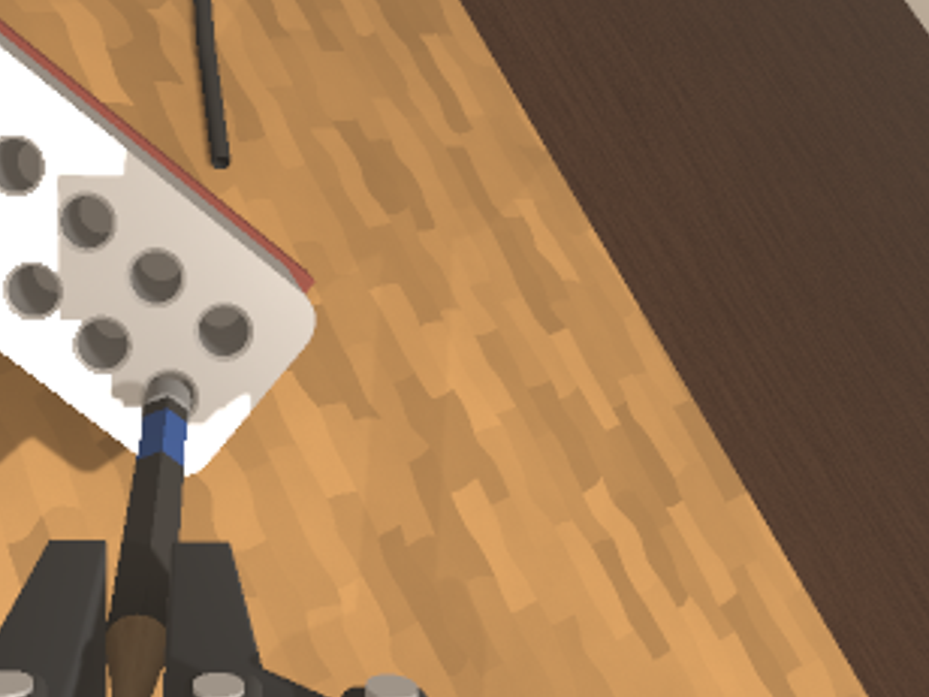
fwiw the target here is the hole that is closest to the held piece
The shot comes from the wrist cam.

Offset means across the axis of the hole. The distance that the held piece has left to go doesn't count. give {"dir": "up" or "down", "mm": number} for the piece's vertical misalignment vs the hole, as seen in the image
{"dir": "up", "mm": 2}
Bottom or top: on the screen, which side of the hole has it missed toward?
top
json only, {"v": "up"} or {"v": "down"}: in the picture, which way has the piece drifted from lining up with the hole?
{"v": "up"}
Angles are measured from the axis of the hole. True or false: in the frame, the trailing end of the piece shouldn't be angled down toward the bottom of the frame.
True
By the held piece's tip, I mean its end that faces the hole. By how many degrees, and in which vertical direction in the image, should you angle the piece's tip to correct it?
7° down
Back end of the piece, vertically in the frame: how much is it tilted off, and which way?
7°, down
